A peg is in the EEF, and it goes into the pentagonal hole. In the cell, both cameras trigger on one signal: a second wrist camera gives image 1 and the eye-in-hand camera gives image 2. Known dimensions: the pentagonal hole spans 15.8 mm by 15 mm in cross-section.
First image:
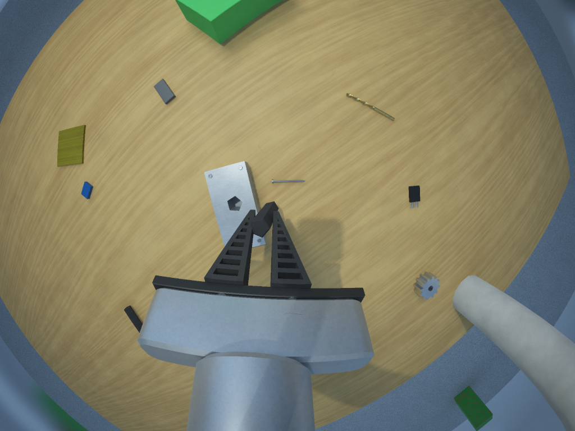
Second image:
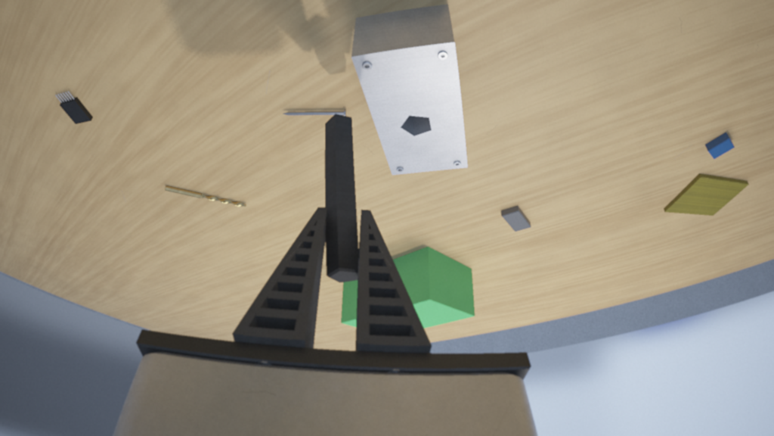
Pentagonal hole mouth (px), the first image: (234, 204)
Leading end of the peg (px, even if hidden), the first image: (271, 207)
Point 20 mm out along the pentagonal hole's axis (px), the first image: (231, 206)
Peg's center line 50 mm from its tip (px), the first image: (265, 218)
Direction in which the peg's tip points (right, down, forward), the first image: [0.03, -0.20, 0.98]
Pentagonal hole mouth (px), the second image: (416, 125)
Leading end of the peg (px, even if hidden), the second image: (339, 122)
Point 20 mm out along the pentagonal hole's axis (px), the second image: (418, 157)
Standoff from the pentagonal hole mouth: 2.3 mm
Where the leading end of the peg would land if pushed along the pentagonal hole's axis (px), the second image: (340, 118)
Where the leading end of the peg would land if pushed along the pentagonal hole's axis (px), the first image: (271, 207)

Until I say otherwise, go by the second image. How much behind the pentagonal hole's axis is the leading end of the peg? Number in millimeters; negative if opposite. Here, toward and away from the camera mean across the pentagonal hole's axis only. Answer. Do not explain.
-3.1

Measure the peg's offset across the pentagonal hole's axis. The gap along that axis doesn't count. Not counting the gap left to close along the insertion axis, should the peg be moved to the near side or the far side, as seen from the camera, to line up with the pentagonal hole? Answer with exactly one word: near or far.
far

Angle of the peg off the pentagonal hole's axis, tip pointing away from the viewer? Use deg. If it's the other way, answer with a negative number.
1

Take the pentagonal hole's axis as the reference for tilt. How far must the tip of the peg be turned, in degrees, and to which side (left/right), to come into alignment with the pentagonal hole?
6 degrees, right

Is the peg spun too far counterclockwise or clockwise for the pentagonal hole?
Clockwise

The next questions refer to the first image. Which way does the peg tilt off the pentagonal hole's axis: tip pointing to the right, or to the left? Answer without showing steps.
Right

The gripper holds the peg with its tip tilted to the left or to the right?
The tip is tilted to the right.
